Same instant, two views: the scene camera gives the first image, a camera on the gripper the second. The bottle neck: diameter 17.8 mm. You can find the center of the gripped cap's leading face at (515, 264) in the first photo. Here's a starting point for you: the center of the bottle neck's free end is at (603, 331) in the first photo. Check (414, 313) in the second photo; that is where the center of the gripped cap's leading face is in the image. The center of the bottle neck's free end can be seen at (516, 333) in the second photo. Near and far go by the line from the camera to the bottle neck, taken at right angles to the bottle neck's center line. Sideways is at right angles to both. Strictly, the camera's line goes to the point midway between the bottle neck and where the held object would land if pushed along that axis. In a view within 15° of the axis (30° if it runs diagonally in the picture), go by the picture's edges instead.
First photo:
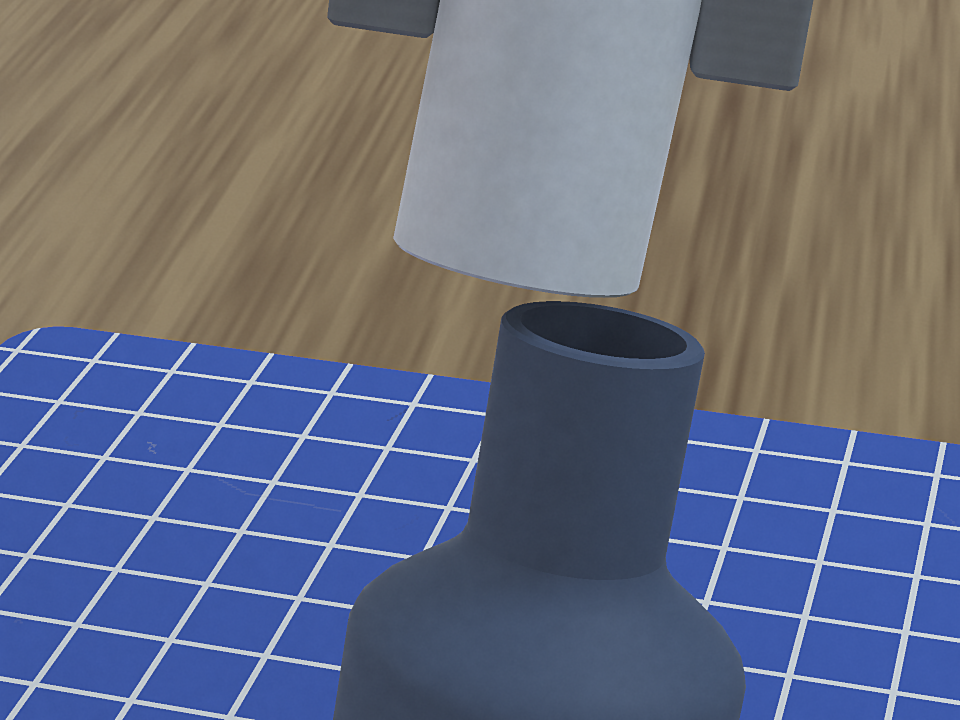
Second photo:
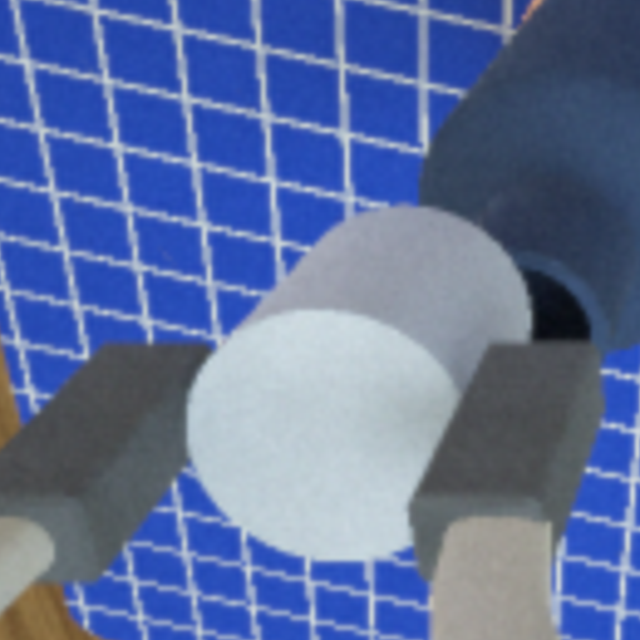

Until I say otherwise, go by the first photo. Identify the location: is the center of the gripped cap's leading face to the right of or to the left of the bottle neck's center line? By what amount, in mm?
left, 9 mm
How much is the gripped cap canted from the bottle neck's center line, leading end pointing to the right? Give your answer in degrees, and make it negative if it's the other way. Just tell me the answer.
-2
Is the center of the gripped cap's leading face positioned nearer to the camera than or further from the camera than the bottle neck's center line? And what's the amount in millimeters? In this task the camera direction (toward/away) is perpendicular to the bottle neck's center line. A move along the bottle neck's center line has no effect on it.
further, 4 mm
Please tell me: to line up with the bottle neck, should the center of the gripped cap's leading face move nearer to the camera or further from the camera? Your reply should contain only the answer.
nearer
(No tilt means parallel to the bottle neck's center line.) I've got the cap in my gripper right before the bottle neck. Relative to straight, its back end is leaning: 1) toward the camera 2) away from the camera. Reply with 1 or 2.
2
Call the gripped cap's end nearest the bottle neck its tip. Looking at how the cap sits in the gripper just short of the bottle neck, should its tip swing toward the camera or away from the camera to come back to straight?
Its tip should swing 4° away from the camera.
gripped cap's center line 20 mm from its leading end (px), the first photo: (562, 38)
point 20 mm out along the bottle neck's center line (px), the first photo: (644, 104)
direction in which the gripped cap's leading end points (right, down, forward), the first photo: [-0.20, 0.96, 0.22]
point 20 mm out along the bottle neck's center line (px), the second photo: (465, 441)
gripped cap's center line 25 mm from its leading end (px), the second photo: (334, 433)
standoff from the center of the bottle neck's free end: 4 mm
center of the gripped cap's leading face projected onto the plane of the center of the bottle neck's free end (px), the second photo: (425, 297)
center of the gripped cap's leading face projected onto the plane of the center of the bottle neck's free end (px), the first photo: (508, 303)
